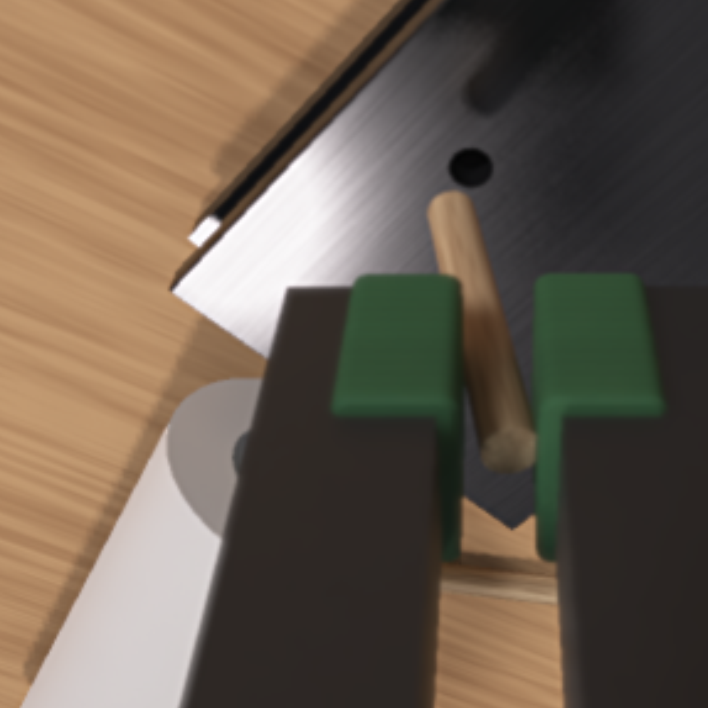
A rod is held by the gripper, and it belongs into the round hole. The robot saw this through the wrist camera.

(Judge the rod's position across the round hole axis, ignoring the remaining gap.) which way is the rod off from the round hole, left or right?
left

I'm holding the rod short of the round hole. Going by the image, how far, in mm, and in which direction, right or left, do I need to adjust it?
1.9 mm, right

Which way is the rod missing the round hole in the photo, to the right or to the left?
It's missing it to the left.

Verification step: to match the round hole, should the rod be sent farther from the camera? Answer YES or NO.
YES

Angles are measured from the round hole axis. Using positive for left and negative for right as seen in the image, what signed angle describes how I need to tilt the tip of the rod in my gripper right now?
-9°
